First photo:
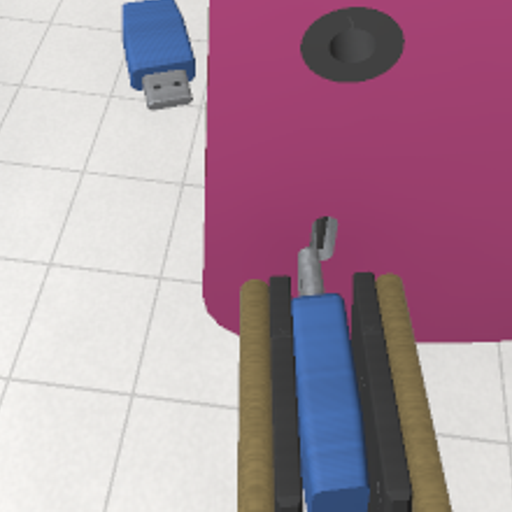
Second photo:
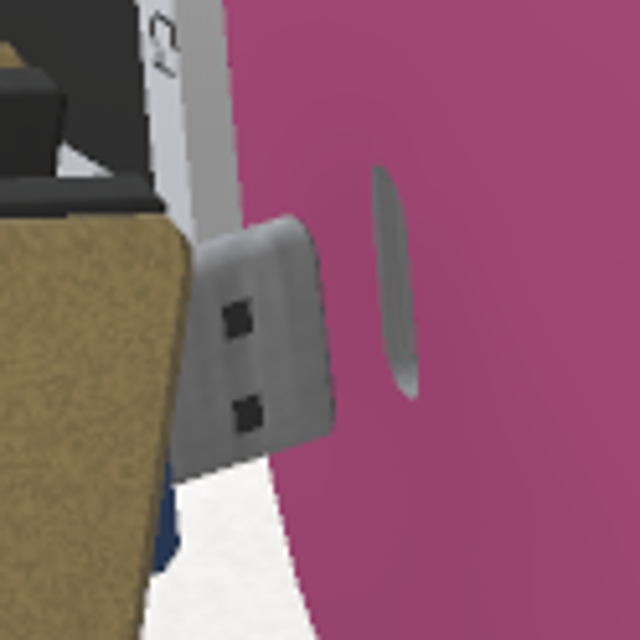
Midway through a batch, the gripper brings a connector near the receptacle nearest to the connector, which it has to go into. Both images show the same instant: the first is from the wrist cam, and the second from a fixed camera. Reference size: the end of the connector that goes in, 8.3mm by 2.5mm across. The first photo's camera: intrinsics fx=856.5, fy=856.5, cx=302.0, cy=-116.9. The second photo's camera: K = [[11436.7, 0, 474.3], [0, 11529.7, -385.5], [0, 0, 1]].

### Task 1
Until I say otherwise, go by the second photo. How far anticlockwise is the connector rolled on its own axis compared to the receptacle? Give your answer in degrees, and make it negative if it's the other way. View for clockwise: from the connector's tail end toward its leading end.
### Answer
4
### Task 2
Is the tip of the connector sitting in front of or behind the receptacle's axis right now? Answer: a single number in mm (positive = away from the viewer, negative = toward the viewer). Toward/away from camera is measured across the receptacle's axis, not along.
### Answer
2.6
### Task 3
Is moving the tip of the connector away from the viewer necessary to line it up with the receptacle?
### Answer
No
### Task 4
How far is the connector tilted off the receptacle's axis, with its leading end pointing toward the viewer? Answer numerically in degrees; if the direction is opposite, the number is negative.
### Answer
-3
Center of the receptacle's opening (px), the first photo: [323, 239]
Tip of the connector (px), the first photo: [307, 266]
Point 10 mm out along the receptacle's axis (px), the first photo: [329, 319]
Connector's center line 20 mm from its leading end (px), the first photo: [331, 448]
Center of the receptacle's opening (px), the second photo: [394, 282]
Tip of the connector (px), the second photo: [314, 323]
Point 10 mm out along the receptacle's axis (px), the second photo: [122, 361]
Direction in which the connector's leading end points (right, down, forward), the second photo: [0.89, -0.27, 0.37]
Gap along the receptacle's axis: 2.3 mm
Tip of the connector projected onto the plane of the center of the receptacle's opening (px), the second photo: [377, 305]
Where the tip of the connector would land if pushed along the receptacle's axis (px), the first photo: [306, 248]
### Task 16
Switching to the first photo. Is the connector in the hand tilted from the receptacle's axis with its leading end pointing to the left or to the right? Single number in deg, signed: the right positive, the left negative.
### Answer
-3
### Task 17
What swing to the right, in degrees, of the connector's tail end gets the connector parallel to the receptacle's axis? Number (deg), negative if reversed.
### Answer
-3
